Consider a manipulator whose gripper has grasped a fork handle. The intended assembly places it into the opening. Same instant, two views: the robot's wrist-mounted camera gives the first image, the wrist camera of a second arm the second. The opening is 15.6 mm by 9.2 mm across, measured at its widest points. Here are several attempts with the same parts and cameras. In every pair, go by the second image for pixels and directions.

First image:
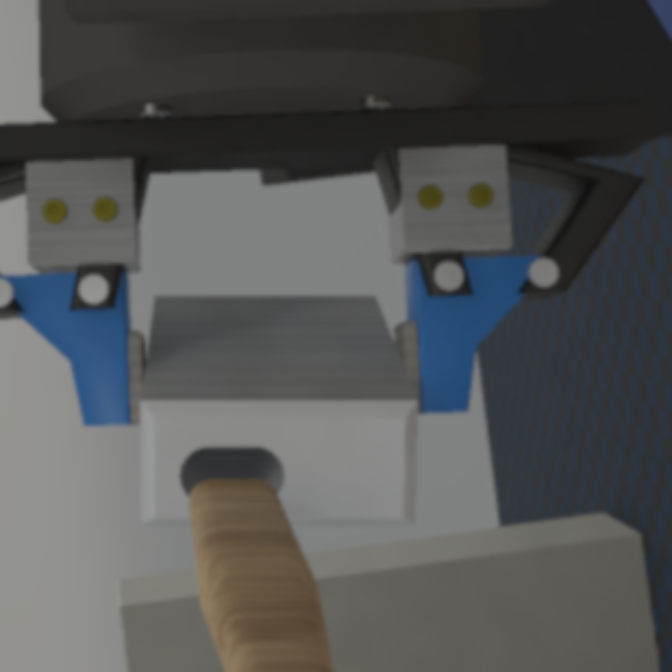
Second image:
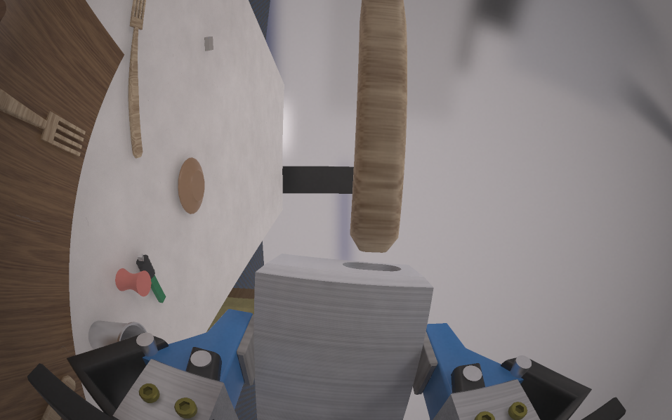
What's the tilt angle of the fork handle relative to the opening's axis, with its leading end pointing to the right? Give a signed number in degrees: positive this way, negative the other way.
0
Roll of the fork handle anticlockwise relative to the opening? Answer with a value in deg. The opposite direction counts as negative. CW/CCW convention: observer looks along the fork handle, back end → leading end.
0
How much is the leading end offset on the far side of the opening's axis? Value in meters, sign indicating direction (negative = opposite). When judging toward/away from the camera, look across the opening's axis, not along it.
0.0017
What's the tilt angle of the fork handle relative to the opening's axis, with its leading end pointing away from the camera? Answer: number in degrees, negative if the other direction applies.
12
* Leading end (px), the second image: (373, 249)
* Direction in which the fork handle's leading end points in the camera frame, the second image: [-0.05, 0.99, 0.16]

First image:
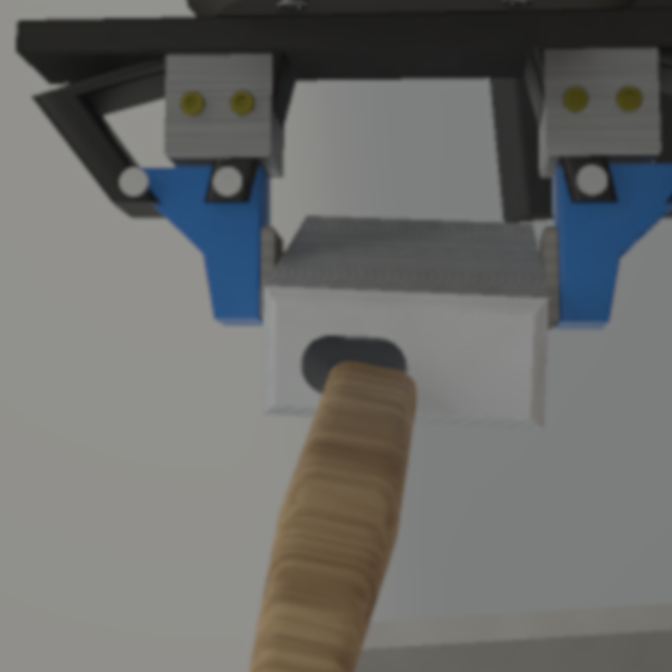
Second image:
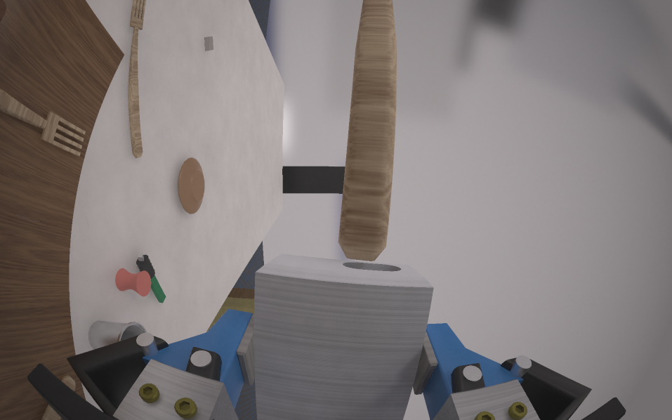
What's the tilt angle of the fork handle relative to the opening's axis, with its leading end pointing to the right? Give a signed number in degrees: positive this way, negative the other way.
0
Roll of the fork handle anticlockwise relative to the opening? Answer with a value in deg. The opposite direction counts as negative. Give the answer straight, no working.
-8
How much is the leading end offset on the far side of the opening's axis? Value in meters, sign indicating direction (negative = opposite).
0.0012
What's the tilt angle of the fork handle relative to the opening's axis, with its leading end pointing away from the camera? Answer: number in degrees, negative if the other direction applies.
1
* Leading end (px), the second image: (360, 258)
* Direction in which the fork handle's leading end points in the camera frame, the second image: [-0.09, 1.00, -0.02]

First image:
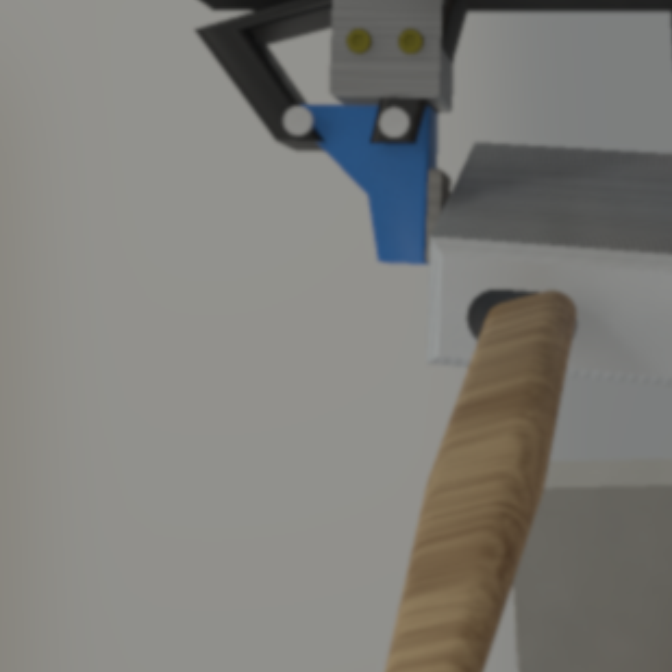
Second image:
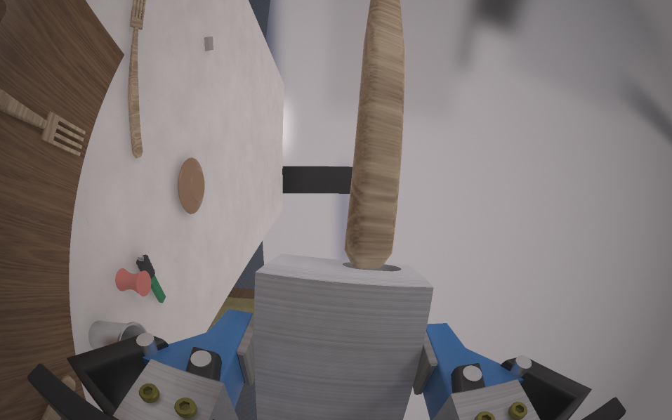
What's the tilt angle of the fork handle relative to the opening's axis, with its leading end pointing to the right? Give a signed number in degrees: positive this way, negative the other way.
-1
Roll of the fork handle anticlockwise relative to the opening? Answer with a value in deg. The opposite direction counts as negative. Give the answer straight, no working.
21
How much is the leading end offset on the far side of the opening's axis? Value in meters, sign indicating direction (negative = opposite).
-0.0020
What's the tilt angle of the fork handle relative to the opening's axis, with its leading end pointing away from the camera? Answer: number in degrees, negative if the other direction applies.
1
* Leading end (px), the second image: (366, 266)
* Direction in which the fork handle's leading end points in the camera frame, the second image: [-0.10, 0.99, -0.02]

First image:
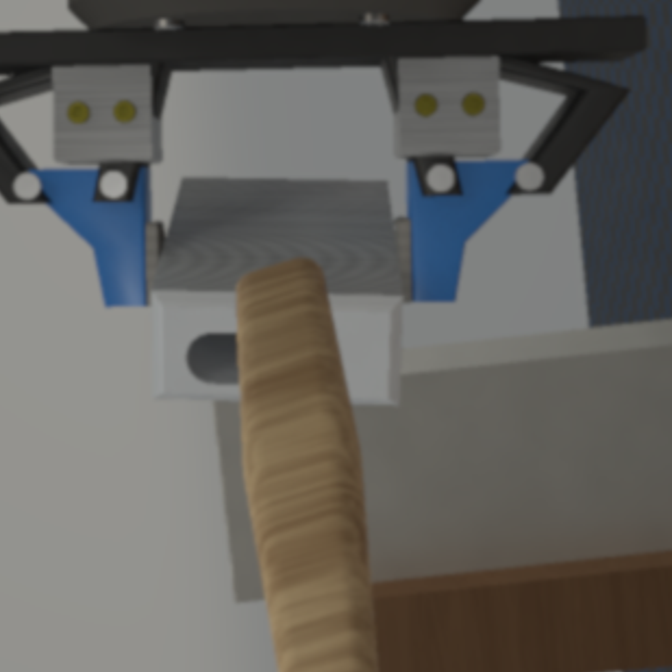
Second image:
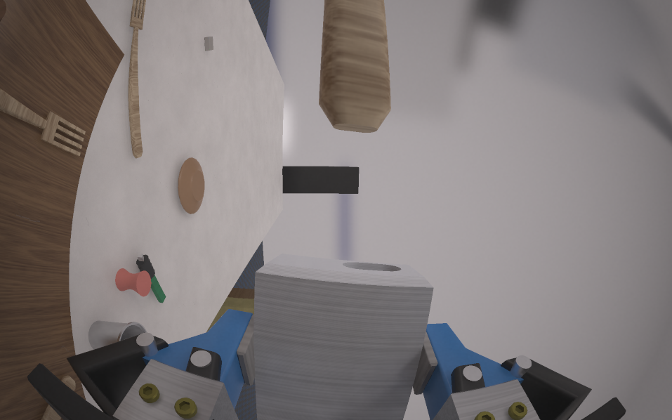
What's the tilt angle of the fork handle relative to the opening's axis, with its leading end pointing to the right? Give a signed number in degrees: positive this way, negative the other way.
3
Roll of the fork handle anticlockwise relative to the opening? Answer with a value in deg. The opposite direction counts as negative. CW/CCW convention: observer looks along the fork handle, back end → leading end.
18
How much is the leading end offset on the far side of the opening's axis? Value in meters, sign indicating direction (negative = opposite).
-0.0256
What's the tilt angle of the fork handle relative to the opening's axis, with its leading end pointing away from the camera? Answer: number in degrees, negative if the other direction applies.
2
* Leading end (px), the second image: (355, 128)
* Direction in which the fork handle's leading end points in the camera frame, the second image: [-0.02, 1.00, -0.01]

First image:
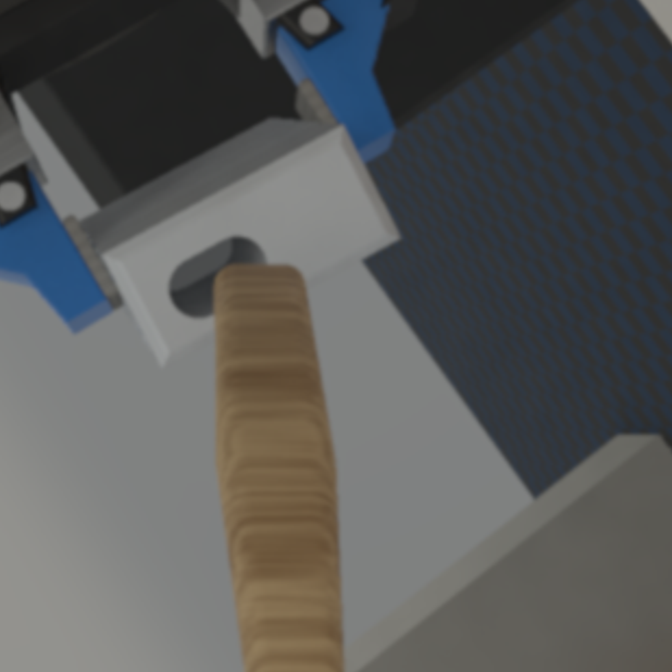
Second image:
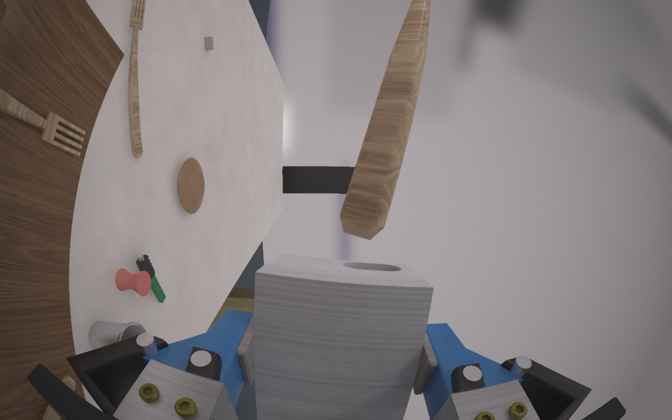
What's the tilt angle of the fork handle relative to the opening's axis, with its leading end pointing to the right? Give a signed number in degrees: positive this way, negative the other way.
-12
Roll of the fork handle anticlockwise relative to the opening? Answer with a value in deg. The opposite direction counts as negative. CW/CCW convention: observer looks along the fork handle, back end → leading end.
-27
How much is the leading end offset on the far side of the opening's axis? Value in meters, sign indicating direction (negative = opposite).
0.0011
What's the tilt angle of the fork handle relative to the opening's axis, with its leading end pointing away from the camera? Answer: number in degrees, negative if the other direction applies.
-9
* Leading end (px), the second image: (356, 236)
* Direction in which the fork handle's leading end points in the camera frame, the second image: [-0.31, 0.94, -0.16]
